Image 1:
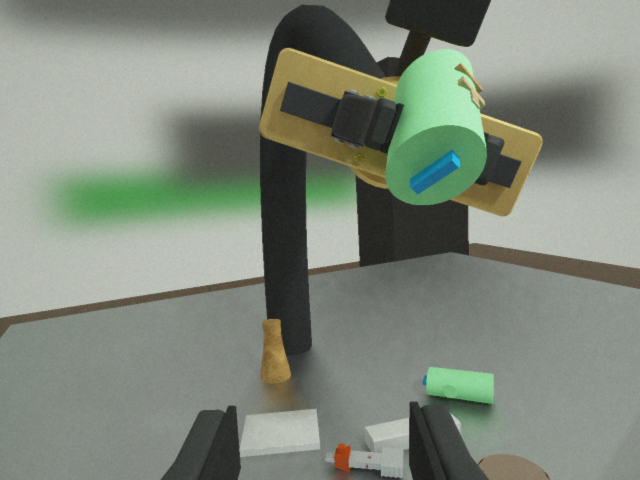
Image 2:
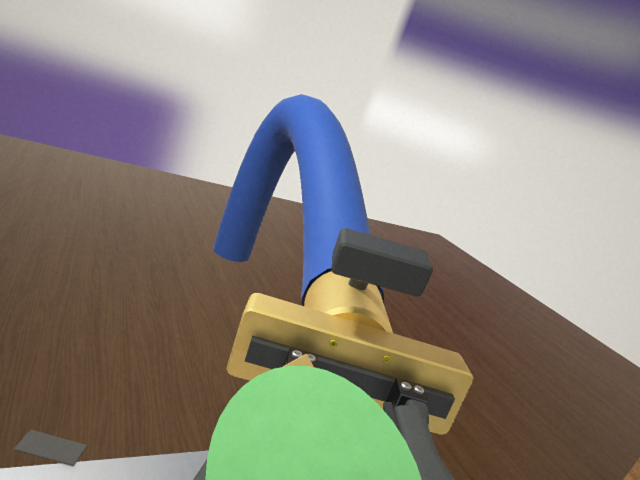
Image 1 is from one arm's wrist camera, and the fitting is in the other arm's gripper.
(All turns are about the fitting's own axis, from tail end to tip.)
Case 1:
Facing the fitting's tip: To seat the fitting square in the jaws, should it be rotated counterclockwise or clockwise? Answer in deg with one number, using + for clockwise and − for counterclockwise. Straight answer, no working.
-28

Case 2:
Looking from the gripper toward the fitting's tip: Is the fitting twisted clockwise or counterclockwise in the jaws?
counterclockwise

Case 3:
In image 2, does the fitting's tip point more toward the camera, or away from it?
away

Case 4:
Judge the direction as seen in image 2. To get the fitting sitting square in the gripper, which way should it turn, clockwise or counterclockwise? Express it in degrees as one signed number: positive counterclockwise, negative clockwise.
-28

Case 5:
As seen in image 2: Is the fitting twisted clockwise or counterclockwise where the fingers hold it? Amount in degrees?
28° counterclockwise
